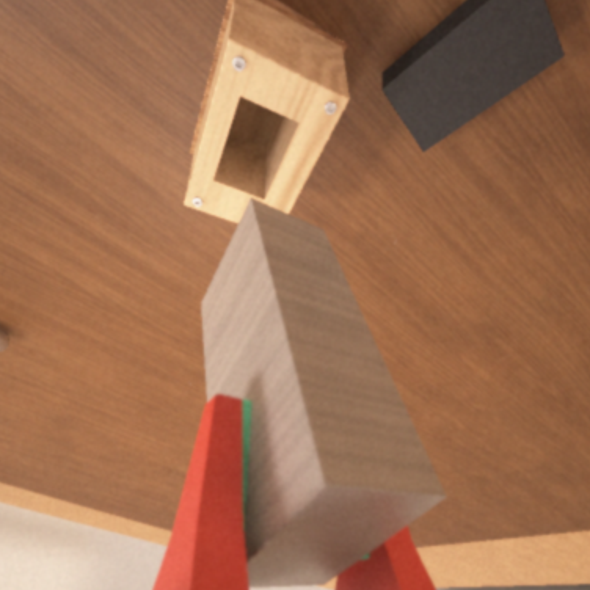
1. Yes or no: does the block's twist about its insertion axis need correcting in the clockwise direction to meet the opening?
No
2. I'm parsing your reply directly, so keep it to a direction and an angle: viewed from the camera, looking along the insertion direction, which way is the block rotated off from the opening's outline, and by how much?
clockwise 6°
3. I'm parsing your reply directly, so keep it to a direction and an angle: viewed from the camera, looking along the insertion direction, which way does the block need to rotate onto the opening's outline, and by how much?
counterclockwise 6°
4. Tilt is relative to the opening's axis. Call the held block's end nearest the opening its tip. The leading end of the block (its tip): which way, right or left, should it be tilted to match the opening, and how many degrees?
Right, 9°
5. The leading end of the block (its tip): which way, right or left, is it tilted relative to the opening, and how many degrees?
Left, 9°
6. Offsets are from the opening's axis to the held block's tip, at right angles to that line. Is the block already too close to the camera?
Yes
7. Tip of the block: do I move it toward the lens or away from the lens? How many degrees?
Toward the lens, 13°
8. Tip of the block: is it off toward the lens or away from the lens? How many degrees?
Away from the lens, 13°
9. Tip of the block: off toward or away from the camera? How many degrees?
Away, 13°
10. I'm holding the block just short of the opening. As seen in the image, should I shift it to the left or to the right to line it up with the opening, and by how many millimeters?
To the left, 4.5 mm
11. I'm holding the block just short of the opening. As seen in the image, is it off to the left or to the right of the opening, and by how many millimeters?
To the right, 4.5 mm
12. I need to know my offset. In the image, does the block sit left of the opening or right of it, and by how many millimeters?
Right of it, 4.5 mm
